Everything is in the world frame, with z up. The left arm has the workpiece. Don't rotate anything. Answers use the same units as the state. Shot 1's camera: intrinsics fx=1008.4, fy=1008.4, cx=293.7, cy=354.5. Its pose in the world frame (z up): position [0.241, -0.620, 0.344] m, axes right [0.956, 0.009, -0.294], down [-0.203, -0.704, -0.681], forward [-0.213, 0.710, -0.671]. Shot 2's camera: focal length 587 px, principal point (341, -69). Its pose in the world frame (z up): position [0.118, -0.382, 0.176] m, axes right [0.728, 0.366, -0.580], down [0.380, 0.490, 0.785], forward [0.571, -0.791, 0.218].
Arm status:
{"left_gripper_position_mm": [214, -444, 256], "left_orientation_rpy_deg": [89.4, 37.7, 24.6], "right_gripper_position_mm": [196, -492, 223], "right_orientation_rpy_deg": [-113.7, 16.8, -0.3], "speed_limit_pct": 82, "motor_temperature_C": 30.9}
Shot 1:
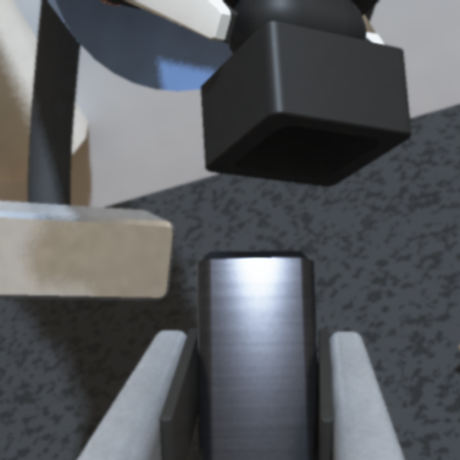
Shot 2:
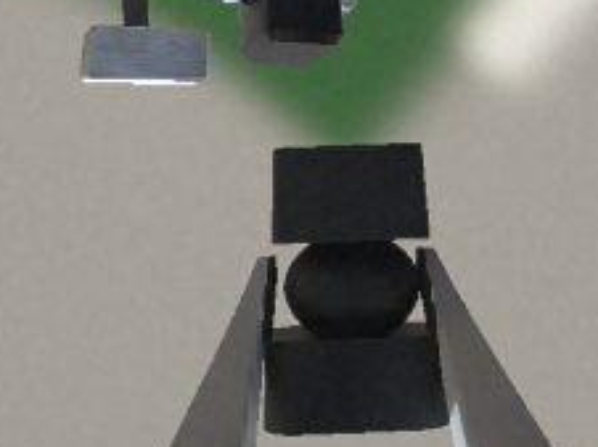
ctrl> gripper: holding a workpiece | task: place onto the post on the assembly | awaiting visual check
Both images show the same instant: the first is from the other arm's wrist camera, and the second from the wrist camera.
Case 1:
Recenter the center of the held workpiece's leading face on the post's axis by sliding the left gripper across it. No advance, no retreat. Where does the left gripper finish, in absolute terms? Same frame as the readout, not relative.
[206, -447, 262]
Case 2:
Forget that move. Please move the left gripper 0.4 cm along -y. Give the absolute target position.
[214, -448, 256]
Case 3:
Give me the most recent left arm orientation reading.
[89.4, 37.7, 24.6]
